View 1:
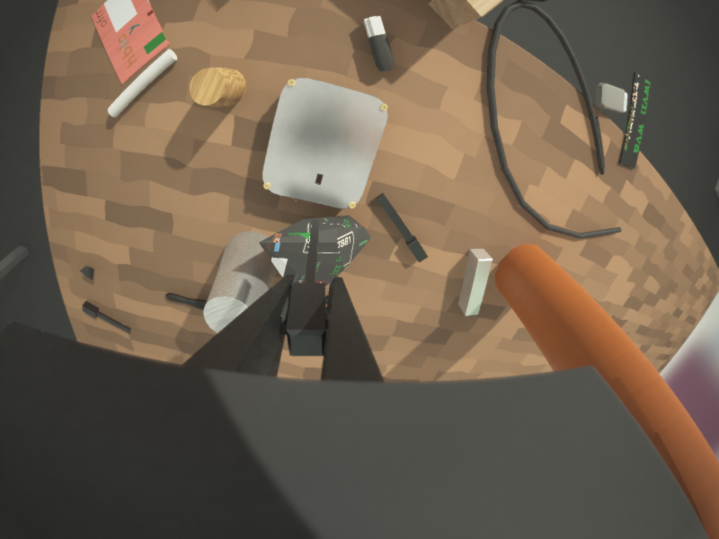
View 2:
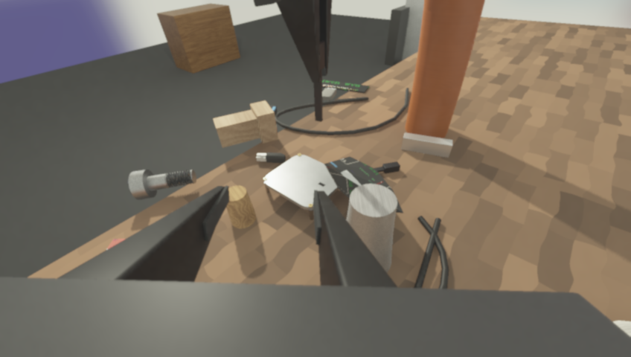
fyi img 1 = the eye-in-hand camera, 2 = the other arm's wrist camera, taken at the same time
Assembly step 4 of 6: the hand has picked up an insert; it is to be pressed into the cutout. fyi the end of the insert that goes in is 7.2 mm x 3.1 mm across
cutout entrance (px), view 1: [318, 179]
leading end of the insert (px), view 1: [315, 226]
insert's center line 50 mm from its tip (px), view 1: [310, 291]
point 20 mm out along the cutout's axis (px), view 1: [318, 187]
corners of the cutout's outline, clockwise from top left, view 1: [317, 173], [323, 175], [320, 185], [314, 184]
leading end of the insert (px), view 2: [318, 120]
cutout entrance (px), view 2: [321, 184]
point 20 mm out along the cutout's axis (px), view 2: [321, 171]
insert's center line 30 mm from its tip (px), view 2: [318, 92]
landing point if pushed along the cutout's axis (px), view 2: [321, 184]
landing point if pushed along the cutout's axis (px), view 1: [319, 178]

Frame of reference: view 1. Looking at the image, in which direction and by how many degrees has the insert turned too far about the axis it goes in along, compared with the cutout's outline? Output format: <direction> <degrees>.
counterclockwise 13.8

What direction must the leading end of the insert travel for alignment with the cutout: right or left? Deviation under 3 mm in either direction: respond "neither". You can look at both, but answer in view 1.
neither

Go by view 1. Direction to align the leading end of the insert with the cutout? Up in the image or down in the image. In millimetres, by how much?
down, 0.8 mm

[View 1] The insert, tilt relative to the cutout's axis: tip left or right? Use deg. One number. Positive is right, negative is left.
0.8
